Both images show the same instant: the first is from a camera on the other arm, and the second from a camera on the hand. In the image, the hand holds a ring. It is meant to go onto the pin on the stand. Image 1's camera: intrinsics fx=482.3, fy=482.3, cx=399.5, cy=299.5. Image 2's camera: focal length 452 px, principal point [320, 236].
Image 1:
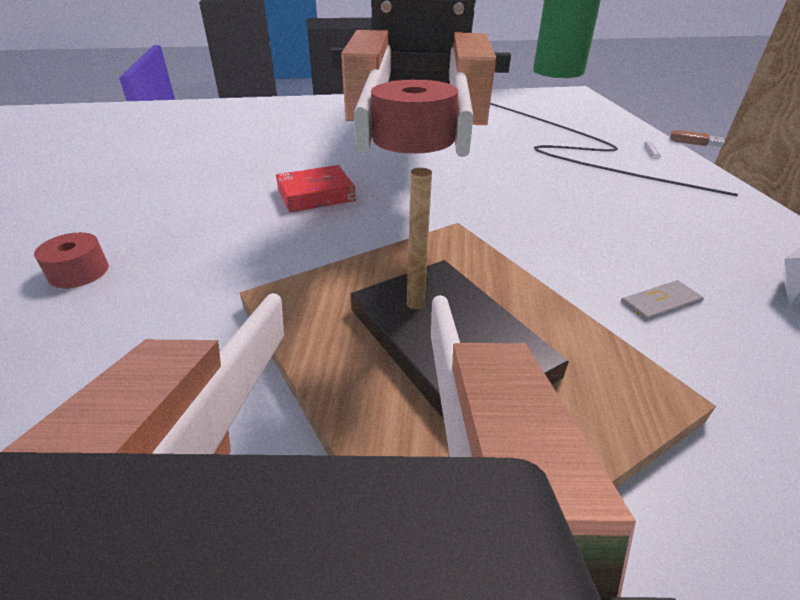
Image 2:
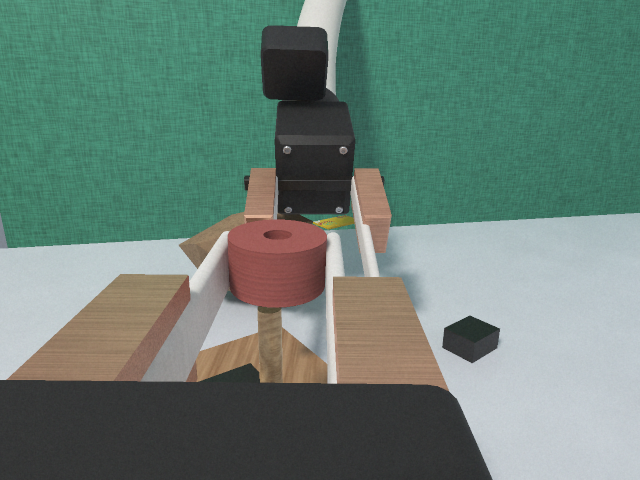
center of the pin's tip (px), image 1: [421, 171]
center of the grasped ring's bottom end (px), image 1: [413, 139]
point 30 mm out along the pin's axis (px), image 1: [425, 84]
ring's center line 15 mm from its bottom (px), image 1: [414, 95]
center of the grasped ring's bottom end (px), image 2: [277, 284]
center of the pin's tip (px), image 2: [269, 307]
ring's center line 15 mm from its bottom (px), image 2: [277, 239]
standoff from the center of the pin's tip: 10 mm
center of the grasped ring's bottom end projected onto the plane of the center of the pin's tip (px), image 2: [278, 314]
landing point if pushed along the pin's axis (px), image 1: [412, 166]

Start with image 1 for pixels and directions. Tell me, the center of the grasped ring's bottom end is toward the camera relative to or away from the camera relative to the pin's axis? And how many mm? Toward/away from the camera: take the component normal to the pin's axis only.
away, 4 mm

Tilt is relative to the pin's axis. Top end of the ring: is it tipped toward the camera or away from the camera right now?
away

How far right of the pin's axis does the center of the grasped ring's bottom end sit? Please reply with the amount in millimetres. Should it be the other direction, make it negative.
-3

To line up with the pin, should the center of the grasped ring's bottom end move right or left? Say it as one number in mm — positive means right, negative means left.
+3

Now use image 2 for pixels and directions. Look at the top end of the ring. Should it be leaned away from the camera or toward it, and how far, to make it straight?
Away from the camera, 2 degrees
